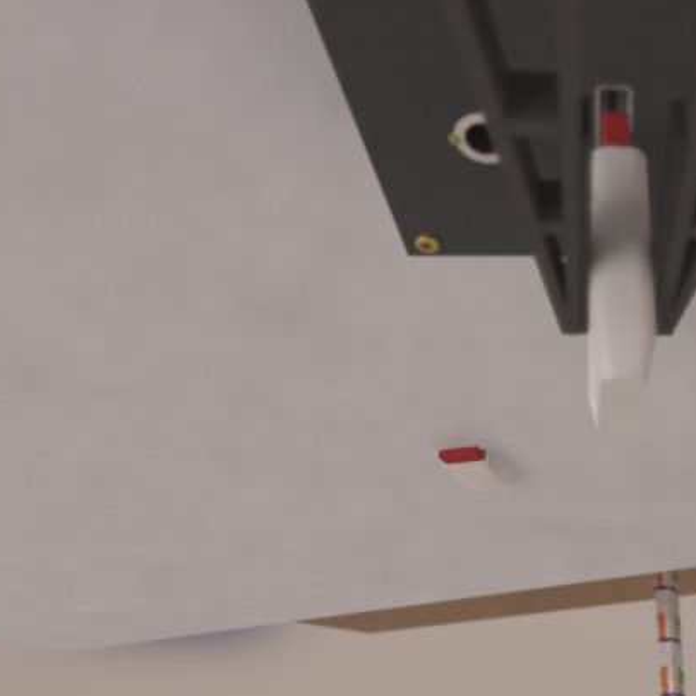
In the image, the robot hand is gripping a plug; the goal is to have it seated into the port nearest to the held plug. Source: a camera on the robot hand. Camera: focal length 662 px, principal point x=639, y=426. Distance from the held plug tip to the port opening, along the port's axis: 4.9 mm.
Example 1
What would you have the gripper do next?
It's lined up and straight, so guide it straight in.
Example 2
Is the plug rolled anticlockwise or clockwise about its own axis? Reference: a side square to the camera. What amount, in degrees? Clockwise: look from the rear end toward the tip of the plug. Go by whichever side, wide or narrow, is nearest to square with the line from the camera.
Clockwise, 4 degrees
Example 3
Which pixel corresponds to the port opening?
x=613, y=141
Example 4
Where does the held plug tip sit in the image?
x=613, y=161
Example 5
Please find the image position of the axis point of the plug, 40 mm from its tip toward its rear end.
x=619, y=359
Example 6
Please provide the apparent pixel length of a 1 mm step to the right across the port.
5.6
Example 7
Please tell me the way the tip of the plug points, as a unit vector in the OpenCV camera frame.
[-0.04, -0.91, 0.42]
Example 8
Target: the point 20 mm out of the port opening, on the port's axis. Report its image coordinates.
x=615, y=229
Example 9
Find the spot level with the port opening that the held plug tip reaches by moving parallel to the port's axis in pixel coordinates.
x=613, y=141
